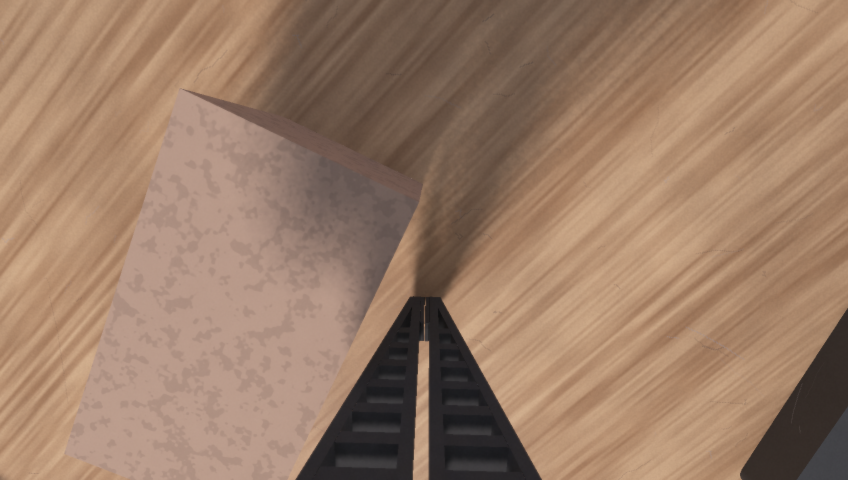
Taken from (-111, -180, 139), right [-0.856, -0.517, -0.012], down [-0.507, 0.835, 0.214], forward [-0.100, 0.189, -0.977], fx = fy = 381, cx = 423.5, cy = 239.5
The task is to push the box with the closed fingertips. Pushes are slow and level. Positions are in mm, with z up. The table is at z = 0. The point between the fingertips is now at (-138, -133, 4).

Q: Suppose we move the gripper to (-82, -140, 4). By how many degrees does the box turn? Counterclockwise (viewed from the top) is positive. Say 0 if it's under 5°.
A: 34

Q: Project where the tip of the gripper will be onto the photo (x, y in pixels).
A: (300, 212)

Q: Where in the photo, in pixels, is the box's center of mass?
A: (274, 295)

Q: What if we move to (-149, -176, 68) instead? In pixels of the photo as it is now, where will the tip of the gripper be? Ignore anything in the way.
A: (588, 280)
